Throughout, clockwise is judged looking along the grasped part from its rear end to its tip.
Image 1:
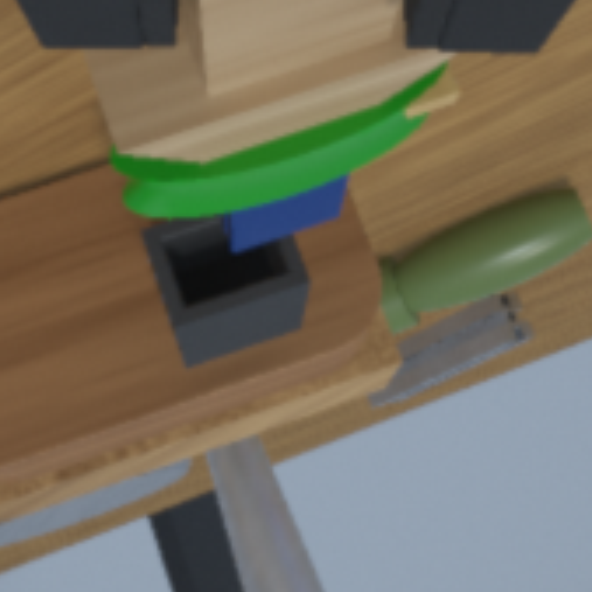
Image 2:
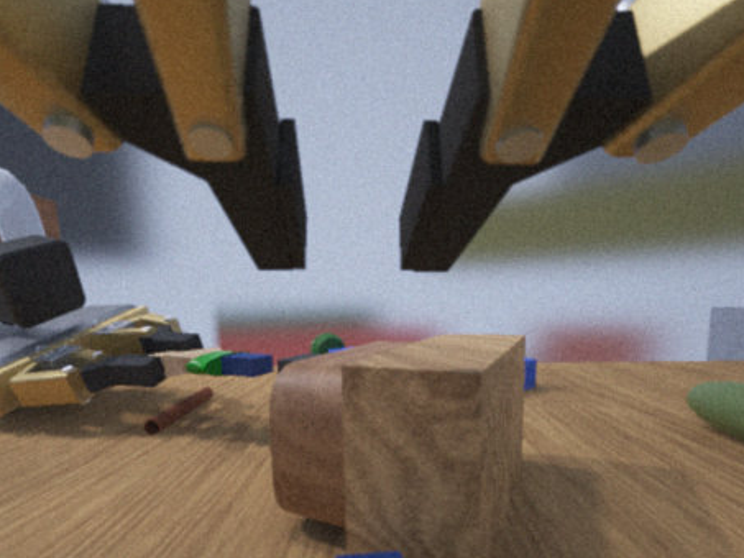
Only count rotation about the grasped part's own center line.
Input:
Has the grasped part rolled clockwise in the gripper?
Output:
No
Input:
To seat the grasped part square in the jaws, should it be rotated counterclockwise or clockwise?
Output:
Clockwise
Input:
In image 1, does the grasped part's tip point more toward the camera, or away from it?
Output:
Away
